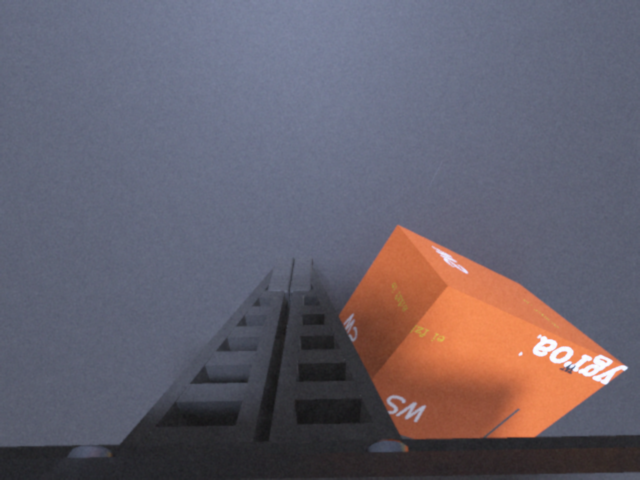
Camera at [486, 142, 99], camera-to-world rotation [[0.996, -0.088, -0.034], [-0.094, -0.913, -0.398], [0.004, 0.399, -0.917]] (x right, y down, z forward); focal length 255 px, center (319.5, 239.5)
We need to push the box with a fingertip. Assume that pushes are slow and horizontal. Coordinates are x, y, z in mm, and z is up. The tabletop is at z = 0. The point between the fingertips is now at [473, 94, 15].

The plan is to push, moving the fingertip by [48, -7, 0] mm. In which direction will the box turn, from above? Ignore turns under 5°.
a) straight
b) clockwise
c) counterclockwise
b
